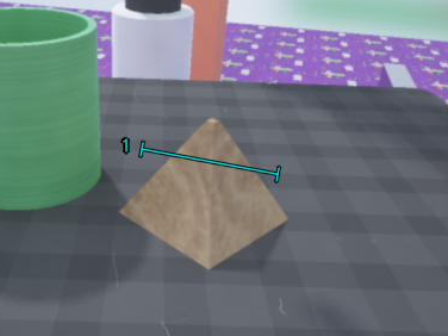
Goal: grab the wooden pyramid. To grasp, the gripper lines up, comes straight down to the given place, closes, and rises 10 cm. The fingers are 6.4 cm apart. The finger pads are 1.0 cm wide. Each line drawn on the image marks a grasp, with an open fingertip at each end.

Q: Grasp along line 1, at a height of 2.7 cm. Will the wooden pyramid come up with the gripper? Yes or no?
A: No
